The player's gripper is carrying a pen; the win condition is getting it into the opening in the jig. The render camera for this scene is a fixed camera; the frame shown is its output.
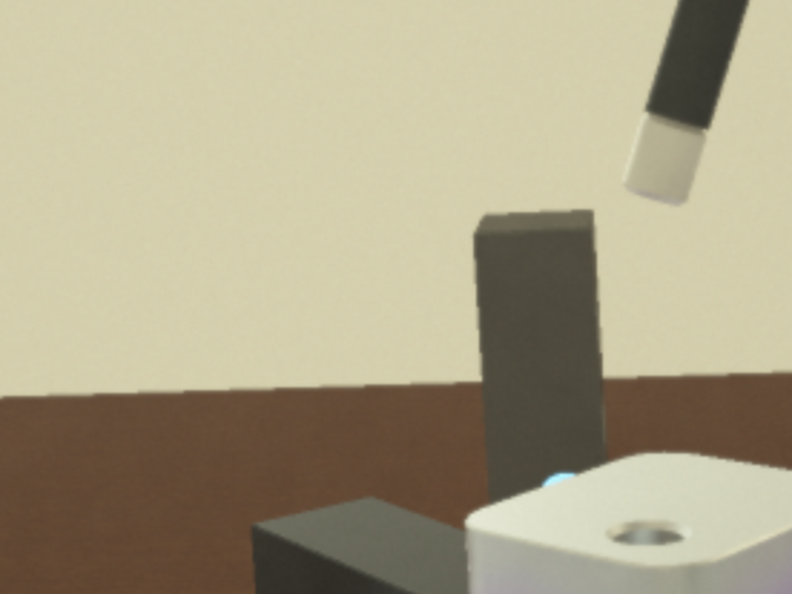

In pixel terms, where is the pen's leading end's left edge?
(626, 190)
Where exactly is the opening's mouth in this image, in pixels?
(648, 532)
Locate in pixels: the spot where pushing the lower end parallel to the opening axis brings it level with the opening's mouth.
(670, 539)
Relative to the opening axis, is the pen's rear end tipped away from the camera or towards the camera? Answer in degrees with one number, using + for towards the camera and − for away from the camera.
-3
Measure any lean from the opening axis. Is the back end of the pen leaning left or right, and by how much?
Right, 20°
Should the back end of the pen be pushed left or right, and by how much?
Left, 20°
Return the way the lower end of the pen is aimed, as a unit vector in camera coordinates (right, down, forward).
[-0.28, 0.96, 0.09]
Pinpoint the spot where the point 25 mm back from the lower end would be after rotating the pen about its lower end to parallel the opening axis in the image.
(643, 29)
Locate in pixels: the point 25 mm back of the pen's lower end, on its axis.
(702, 35)
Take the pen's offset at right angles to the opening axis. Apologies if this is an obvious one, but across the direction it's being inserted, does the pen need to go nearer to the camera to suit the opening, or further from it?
further
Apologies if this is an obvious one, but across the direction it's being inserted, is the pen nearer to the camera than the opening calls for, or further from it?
nearer
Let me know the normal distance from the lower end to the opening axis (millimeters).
5 mm
